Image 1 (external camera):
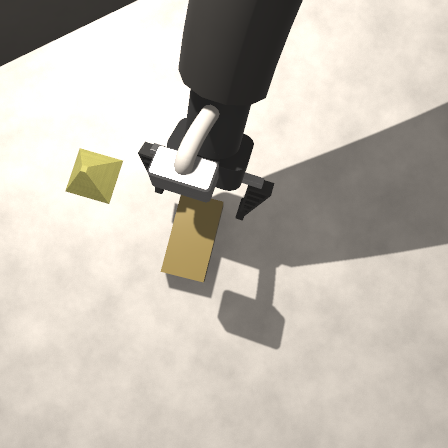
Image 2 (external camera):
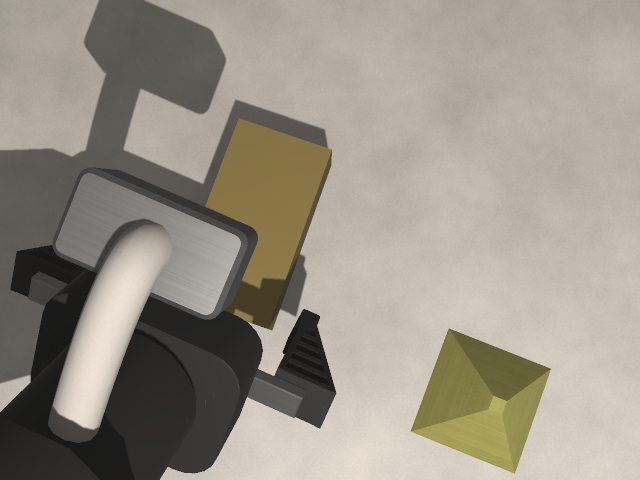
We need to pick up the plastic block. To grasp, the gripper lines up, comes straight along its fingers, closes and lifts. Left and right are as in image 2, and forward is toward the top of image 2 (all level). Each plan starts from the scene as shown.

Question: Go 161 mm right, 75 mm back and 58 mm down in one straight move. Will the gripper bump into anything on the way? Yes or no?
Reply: Yes

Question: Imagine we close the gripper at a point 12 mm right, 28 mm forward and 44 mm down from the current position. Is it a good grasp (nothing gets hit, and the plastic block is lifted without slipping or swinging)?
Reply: Yes.

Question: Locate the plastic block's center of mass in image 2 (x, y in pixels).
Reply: (255, 226)

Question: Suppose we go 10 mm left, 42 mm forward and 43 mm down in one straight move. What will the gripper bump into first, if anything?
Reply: The plastic block

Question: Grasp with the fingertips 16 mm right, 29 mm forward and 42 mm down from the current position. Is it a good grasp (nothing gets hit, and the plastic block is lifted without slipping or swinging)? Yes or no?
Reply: Yes

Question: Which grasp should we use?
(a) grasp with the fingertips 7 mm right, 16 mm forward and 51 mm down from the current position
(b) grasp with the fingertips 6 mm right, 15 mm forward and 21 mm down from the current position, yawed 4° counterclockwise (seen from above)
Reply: (a)

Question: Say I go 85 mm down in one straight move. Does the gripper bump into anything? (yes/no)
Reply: yes

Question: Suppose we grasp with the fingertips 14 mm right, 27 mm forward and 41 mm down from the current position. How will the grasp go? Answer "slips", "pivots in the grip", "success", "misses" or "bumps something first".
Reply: success

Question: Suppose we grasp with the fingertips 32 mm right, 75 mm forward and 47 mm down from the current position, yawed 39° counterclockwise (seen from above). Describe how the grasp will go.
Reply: A finger hits the plastic block on the way in.

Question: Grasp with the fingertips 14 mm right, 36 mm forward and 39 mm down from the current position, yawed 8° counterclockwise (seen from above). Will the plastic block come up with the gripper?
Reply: Yes

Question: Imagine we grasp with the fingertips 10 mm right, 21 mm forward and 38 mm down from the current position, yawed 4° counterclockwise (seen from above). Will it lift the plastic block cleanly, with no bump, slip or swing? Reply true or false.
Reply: true
